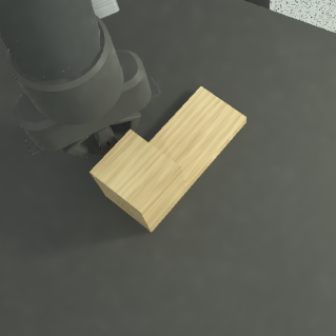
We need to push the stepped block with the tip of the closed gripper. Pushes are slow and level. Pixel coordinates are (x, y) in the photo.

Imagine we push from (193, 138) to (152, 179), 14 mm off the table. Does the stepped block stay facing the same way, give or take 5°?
Yes.
